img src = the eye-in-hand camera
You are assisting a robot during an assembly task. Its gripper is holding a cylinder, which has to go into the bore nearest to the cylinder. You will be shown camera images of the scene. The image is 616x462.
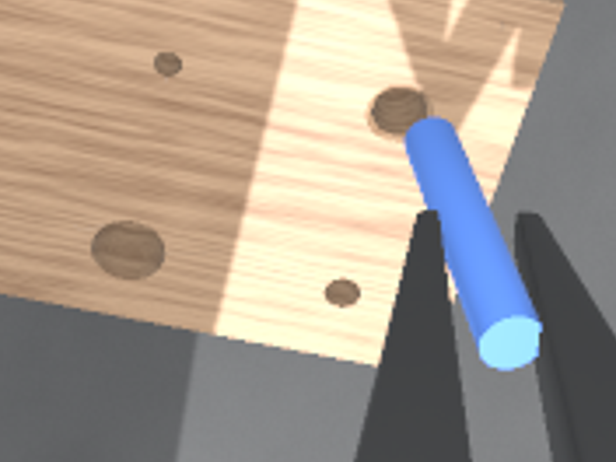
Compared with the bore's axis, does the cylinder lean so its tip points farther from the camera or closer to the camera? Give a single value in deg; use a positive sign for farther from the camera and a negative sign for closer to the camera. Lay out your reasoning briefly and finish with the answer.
Tip at (430, 140)
30 mm back along its center line: (479, 260)
If it were straight, that would be at (444, 260)
The difference has a component of 4.8 px farther from the camera
At about 5.83 px/mm, that's 4.8 / 5.83 = 0.8 mm
Its tail end leans asin(0.8 / 30) = 2° that way, so its tip points closer to the camera
=> -2

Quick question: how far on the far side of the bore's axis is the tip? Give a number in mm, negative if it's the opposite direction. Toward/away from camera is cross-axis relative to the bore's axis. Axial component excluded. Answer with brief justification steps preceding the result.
Tip at (430, 140), bore at (399, 114)
Gap along the axis ≈ 2.1 mm
Pushed straight in, it lands at (429, 133)
Its miss has a component of 21.7 px farther from the camera
Scale that way ≈ 5.35 px/mm
Offset = 21.7 / 5.35 = 4.1 mm
=> +4.1

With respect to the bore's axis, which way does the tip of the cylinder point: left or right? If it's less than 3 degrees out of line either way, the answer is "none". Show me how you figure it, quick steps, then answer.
Tip at (430, 140)
30 mm back along its center line: (479, 260)
If it were straight, that would be at (444, 260)
The difference has a component of 34.0 px right
At about 7.36 px/mm, that's 34.0 / 7.36 = 4.6 mm
Its tail end leans asin(4.6 / 30) = 9° that way, so its tip points left
=> Left

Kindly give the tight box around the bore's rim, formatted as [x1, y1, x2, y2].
[371, 90, 427, 137]

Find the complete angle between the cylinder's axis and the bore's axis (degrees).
9 degrees
